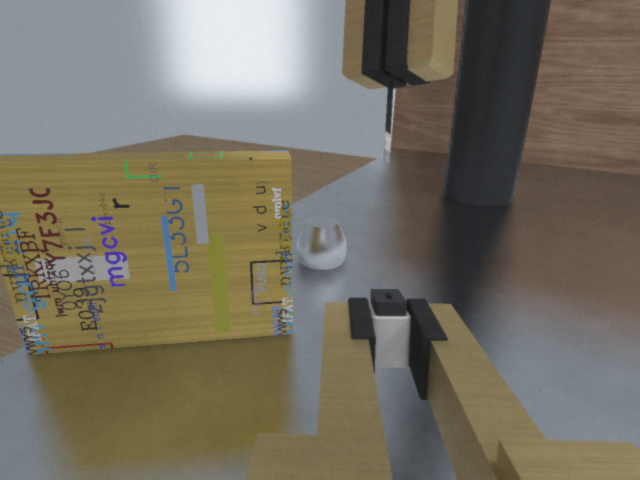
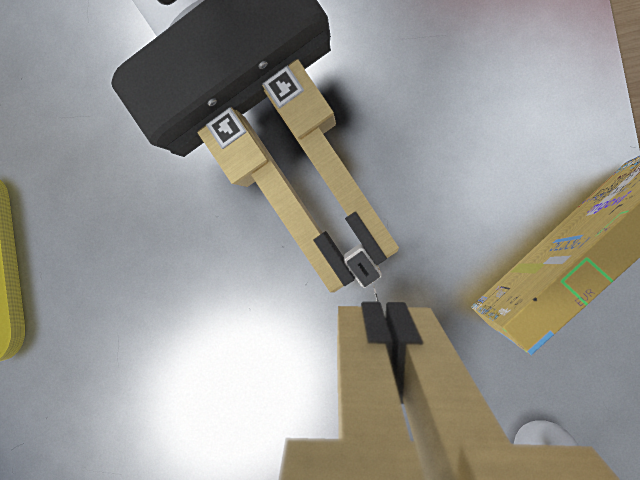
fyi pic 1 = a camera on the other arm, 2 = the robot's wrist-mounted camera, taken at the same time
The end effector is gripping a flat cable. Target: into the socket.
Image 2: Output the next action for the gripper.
Swing the flat cable's rear end 5.5° up in the image, pivoting on its tip. Twist it 22.0° counterclockwise, as seen from its rear end. Shift the flat cable 2.5 mm left and 0.9 mm up in the image. Then guide it straight in.

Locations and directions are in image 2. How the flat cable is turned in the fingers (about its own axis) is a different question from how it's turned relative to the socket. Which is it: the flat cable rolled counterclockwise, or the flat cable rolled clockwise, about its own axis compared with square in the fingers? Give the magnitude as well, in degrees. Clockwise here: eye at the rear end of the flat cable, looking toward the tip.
counterclockwise, 15.2°

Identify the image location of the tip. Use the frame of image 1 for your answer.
(386, 161)

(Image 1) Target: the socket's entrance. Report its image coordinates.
(387, 295)

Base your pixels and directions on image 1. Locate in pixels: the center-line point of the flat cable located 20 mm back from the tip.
(389, 104)

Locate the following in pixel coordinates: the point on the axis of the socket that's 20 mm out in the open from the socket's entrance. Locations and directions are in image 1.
(389, 242)

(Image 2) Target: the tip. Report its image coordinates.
(375, 292)

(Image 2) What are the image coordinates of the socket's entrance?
(363, 269)

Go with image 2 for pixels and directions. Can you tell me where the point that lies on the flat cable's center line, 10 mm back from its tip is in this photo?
(377, 300)

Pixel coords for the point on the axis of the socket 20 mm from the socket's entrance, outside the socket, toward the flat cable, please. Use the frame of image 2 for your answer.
(365, 277)

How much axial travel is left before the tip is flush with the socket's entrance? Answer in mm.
48.9 mm

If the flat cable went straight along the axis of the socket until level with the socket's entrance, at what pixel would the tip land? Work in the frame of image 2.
(368, 271)

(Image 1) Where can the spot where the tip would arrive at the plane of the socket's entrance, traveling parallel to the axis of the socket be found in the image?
(382, 293)

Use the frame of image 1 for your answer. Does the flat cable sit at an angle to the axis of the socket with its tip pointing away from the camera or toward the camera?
toward

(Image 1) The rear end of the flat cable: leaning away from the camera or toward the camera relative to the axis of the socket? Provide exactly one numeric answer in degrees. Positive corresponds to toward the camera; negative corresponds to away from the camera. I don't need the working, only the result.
-5.3
